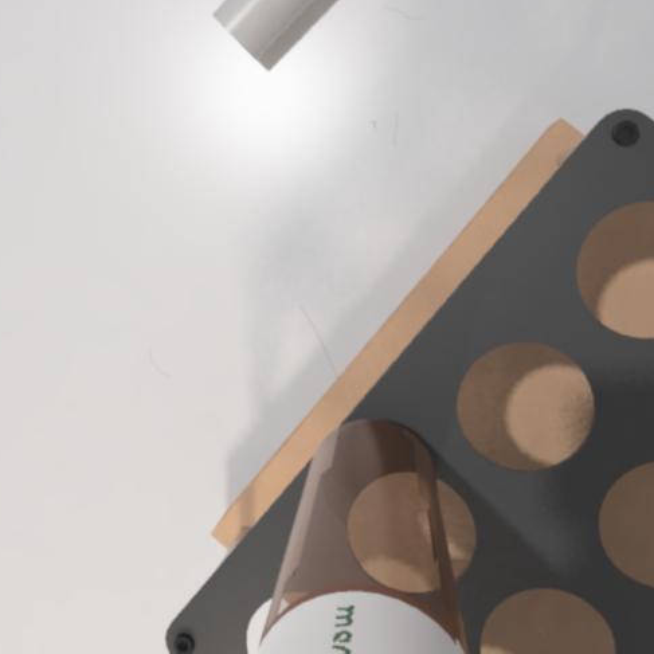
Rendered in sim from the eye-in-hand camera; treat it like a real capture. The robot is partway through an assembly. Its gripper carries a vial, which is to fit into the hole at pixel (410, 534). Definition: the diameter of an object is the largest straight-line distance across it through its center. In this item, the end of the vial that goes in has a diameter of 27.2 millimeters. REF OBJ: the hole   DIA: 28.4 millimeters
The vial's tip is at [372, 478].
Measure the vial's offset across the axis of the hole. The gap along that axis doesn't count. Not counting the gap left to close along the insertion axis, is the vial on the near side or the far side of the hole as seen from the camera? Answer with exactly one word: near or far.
near

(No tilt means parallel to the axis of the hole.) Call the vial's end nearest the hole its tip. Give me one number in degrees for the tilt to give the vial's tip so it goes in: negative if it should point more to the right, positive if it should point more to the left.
-3°

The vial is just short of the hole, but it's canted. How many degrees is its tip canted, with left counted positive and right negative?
+3°

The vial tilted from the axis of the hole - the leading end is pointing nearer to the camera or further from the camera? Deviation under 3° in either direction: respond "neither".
neither

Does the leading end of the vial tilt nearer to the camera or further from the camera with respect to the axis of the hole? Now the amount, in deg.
1° nearer
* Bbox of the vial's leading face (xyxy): [316, 423, 428, 531]
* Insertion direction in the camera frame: [0.17, -0.07, 0.98]
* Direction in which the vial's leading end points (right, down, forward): [0.13, -0.10, 0.99]
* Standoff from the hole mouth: 4.1 mm
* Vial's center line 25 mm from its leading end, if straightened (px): [362, 527]
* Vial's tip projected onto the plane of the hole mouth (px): [373, 471]
